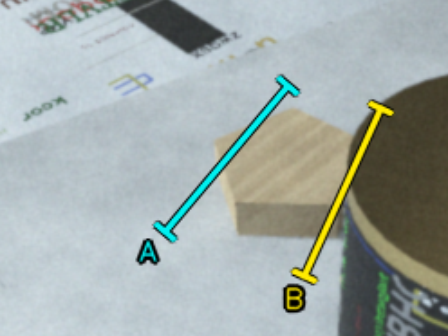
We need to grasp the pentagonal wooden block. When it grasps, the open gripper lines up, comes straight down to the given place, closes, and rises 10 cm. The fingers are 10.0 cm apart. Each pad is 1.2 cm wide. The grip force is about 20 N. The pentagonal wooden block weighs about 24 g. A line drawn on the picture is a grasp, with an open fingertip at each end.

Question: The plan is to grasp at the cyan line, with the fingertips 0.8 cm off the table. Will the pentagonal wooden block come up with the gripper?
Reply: No.
